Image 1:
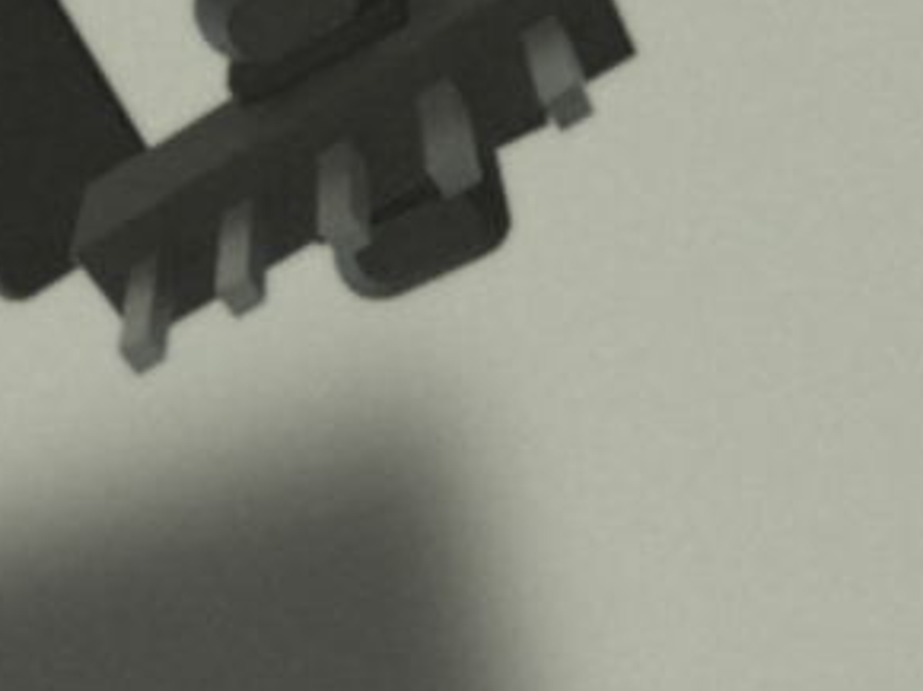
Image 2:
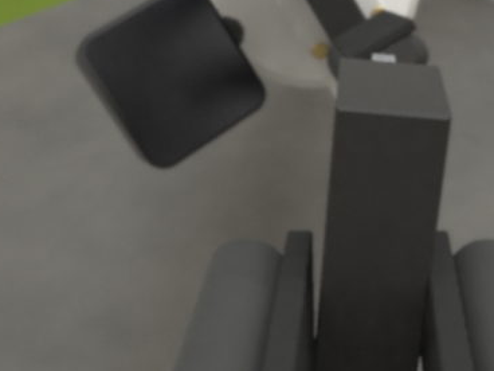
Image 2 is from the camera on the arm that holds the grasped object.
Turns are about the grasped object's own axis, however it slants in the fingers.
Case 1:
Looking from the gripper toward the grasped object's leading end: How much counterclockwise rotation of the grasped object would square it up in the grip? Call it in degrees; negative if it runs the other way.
5.3
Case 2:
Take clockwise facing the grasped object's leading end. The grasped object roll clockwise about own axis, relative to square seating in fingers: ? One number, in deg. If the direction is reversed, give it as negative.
-5.3
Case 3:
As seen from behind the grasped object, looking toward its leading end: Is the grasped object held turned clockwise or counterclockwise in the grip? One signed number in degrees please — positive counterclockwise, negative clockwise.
-5.3
